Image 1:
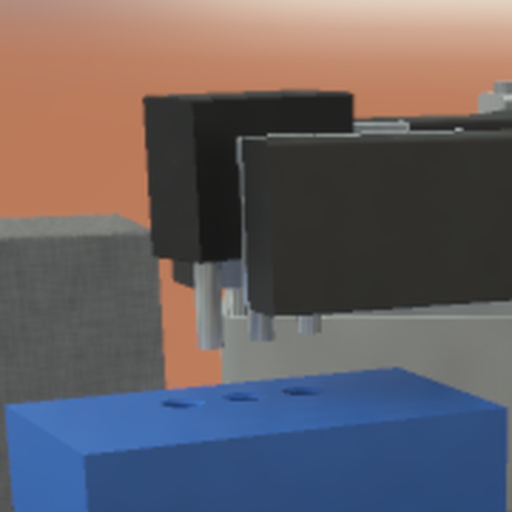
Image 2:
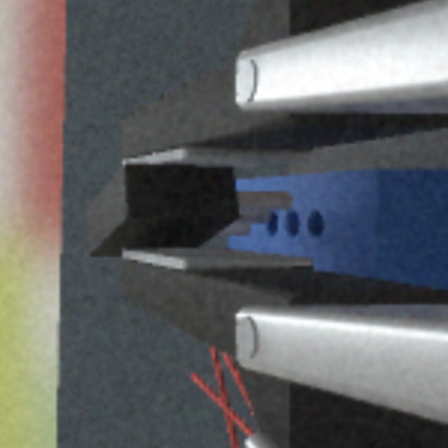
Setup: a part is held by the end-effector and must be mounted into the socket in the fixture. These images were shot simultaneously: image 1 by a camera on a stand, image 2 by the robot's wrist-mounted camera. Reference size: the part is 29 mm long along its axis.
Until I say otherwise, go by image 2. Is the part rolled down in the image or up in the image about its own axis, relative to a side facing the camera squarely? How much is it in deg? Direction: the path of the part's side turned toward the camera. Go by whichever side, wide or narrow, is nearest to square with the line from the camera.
up, 17°
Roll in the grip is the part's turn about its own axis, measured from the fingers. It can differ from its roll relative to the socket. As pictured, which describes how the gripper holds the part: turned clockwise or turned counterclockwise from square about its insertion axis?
It's held turned counterclockwise from square.
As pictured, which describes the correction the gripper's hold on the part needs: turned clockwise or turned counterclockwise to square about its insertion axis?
It needs to be turned clockwise.
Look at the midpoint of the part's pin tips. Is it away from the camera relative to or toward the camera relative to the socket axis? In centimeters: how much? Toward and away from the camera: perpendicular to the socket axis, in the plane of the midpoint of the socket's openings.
toward, 0.33 cm
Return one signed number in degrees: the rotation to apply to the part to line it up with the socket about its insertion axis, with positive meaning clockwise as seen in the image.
18
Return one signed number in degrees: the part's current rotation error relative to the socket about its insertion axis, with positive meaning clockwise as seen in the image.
-18
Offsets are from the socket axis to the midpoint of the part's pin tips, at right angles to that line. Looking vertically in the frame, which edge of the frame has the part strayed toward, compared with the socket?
The top edge
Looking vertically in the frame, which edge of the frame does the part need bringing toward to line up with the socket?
The bottom edge
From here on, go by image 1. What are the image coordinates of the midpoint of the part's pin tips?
x=261, y=339
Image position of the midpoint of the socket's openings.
x=243, y=397
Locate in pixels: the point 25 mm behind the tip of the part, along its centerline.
x=252, y=129
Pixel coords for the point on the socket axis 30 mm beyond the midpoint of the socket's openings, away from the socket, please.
x=233, y=145
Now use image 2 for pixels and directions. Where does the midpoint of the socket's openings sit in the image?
x=292, y=224
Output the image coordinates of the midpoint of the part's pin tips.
x=266, y=215
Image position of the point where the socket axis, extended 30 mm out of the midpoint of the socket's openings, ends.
x=131, y=224
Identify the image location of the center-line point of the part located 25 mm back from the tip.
x=128, y=213
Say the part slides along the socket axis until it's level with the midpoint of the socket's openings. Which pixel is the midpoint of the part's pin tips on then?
x=301, y=215
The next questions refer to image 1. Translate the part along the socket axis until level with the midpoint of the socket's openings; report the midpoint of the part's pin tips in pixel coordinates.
x=263, y=392
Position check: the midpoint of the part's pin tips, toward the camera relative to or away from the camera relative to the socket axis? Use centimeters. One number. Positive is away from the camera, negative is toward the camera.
0.28
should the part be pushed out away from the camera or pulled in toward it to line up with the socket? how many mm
pulled in toward the camera, 2.8 mm
